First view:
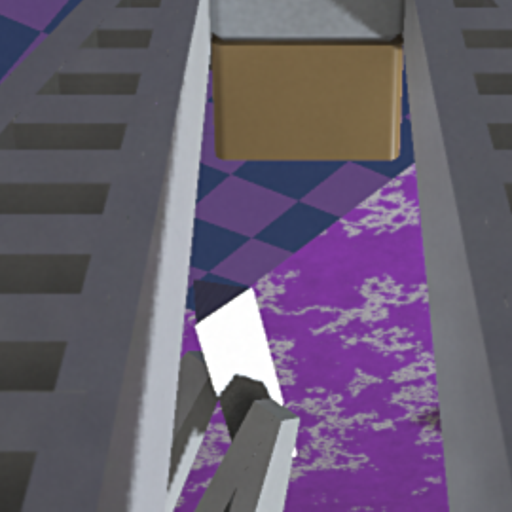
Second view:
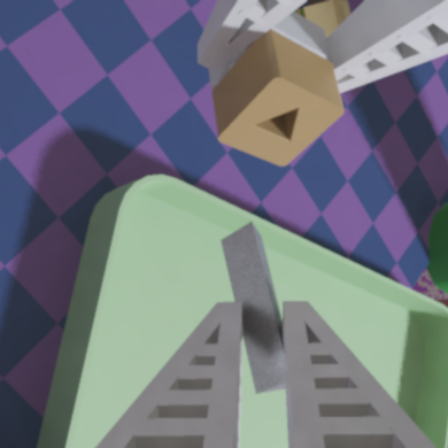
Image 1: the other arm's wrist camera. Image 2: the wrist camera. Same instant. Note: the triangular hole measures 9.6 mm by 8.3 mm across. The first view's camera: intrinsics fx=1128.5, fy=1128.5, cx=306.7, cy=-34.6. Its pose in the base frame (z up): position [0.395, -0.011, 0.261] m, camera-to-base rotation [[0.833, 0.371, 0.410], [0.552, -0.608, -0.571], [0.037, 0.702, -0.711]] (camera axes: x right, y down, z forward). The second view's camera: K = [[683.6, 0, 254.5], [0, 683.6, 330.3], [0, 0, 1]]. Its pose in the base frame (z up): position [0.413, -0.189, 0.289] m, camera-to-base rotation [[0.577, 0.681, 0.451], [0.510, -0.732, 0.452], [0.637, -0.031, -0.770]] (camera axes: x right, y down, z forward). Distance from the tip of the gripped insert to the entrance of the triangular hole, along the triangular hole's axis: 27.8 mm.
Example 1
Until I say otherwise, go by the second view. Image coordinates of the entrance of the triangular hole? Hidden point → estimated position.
x=280, y=125
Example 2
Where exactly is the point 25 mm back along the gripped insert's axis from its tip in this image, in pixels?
x=275, y=362
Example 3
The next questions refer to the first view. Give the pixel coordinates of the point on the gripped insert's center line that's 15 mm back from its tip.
x=239, y=385
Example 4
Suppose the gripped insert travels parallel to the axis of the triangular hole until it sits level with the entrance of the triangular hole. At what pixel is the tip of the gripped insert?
x=205, y=95
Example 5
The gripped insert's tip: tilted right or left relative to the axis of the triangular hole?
left
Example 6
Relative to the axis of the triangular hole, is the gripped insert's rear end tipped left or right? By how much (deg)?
right, 10.5 degrees
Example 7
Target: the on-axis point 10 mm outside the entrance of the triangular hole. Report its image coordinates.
x=307, y=187
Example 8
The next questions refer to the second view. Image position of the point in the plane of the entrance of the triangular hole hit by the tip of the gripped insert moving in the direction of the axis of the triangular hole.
x=227, y=116
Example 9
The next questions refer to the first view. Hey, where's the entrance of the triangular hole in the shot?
x=307, y=110
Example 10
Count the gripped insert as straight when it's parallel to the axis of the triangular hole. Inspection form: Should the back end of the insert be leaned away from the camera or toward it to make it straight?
The back end should be leaned 4.2° toward the camera.
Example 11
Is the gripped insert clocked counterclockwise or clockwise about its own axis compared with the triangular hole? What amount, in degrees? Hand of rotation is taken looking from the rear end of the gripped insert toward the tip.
counterclockwise, 22.6 degrees
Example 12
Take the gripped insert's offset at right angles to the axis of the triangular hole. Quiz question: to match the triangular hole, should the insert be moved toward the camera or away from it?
Toward it
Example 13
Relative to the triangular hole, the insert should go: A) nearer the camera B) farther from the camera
A
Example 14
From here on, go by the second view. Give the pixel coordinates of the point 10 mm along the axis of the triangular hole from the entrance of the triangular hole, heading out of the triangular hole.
x=288, y=163
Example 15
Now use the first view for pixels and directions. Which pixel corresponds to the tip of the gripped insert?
x=213, y=297
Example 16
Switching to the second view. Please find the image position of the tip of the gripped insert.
x=244, y=232
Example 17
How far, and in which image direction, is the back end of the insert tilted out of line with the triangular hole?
4.1° to the right
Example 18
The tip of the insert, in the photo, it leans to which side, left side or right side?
left
